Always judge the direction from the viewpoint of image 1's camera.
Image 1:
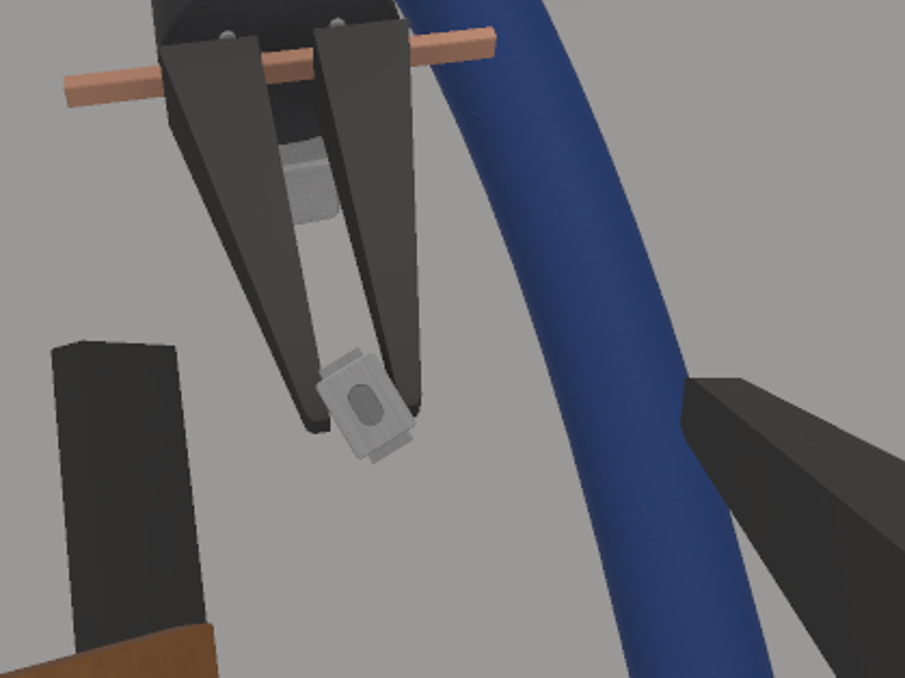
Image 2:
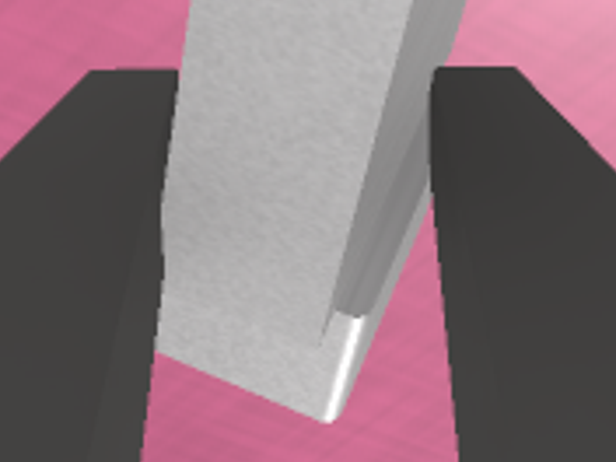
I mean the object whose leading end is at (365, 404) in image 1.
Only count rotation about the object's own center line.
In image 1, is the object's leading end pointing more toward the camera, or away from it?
toward
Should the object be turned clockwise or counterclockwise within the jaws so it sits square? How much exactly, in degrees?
clockwise, 22.2°
